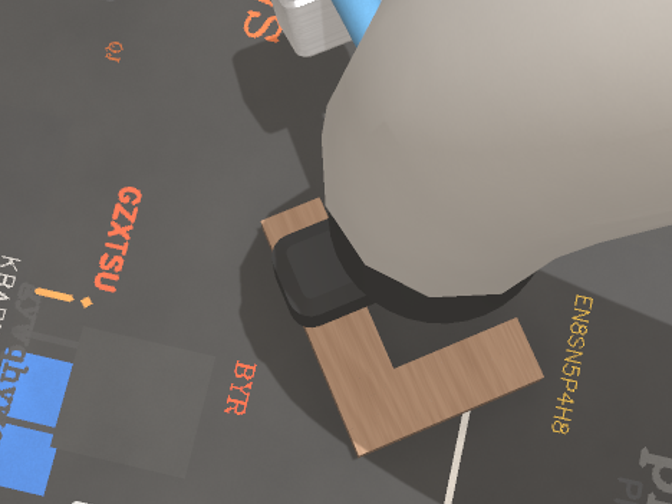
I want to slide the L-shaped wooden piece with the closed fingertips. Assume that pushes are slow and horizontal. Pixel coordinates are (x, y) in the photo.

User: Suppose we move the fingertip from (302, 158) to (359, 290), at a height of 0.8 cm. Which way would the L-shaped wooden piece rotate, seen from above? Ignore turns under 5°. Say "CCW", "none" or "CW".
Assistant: none
